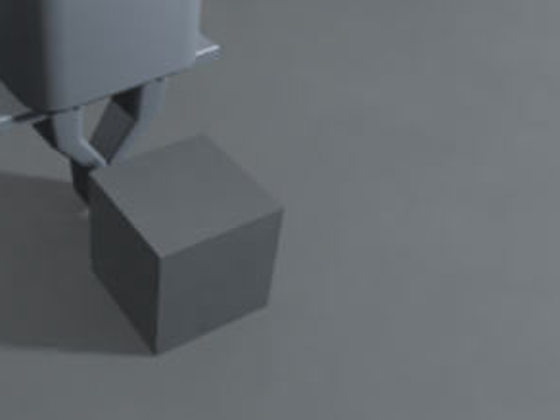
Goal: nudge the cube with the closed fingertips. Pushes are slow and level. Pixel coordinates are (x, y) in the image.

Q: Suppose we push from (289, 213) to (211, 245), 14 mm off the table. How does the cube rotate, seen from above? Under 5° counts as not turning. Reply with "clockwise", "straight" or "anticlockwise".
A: straight
